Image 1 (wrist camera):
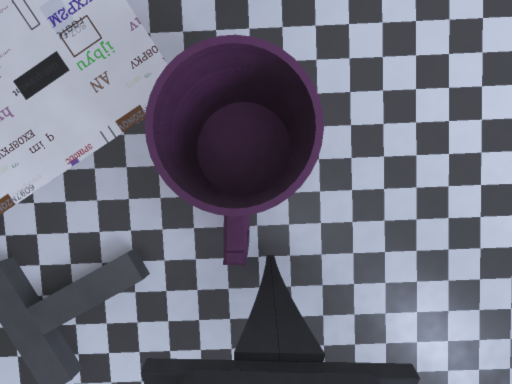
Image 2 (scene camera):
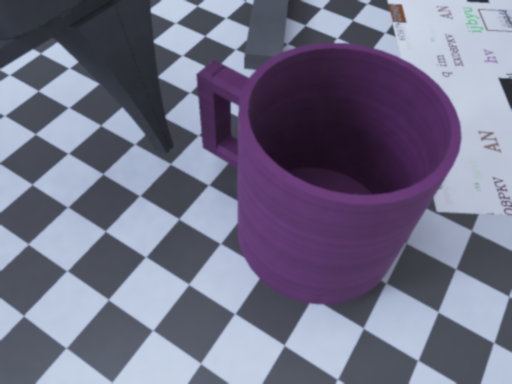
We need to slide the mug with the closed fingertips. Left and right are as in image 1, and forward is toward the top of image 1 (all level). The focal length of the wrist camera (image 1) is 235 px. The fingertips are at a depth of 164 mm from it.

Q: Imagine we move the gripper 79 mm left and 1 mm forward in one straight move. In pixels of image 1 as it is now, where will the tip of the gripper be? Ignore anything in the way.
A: (158, 257)

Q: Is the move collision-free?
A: Yes.

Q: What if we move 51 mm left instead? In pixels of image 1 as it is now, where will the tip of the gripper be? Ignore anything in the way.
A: (197, 258)

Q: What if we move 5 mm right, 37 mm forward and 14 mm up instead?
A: (279, 207)

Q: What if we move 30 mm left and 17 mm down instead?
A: (230, 251)

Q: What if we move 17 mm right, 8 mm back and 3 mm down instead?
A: (293, 268)

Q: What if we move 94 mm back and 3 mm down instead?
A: (269, 383)
